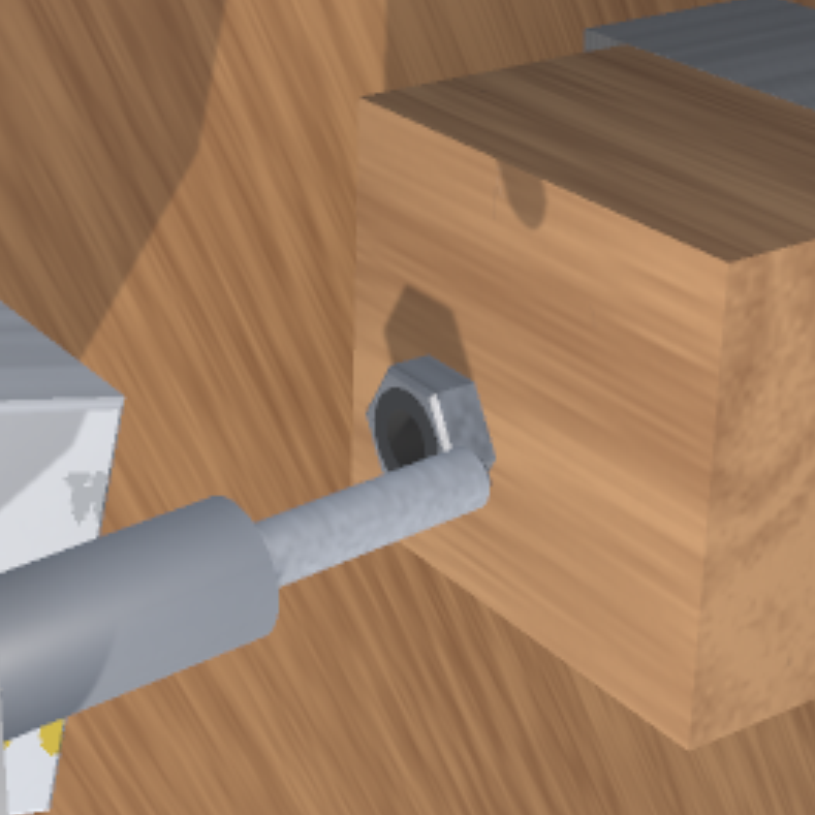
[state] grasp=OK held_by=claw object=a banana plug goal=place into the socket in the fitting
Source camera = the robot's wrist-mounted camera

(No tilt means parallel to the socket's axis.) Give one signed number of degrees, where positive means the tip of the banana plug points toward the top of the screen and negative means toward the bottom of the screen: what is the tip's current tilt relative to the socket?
3

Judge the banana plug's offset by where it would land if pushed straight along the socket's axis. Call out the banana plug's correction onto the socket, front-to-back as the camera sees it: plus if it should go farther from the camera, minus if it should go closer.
+16.2 mm

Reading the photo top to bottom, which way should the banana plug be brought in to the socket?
Toward the top
